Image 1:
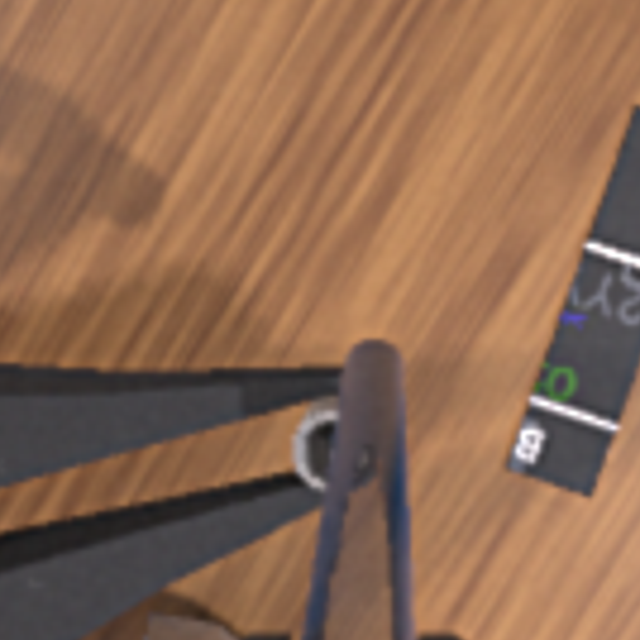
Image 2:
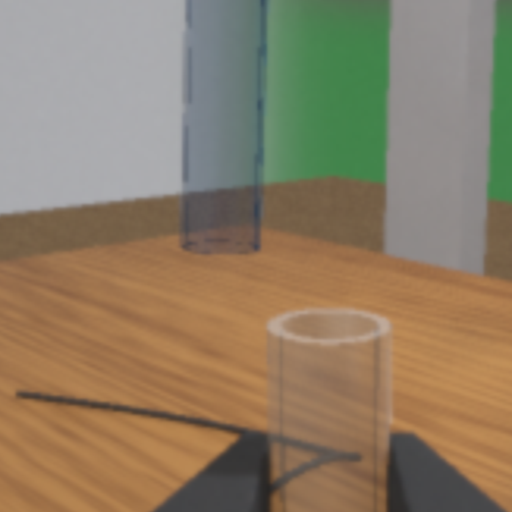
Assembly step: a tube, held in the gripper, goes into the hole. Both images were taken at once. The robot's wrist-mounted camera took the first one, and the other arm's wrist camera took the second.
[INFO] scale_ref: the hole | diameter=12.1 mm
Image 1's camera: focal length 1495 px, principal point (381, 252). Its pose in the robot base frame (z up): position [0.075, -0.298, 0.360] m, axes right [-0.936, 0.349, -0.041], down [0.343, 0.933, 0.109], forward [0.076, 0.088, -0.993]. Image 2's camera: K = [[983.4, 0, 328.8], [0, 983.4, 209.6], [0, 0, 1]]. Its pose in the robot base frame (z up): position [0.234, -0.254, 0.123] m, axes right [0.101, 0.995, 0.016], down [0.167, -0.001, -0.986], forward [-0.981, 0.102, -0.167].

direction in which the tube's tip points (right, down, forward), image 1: [0.01, -0.13, 0.99]
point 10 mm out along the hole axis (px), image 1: (329, 464)
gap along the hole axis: 7.3 mm
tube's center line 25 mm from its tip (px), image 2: (225, 59)
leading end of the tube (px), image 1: (373, 367)
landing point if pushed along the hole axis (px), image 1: (375, 360)
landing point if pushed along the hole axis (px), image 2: (221, 300)
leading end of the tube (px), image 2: (220, 247)
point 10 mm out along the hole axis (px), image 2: (329, 245)
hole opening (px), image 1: (333, 451)

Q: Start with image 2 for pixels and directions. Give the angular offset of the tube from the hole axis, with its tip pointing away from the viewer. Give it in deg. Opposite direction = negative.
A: -1.4
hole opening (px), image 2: (329, 324)

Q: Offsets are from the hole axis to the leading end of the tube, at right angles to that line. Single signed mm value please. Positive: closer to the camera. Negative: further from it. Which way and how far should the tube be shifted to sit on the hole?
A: 12.7

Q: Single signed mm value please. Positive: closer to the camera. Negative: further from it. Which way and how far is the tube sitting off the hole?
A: -12.7

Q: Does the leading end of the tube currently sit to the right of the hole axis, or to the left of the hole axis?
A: left

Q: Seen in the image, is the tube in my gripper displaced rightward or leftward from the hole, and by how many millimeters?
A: Leftward, 13.9 mm
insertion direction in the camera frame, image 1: [0.04, -0.09, 0.99]
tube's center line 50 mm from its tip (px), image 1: (370, 436)
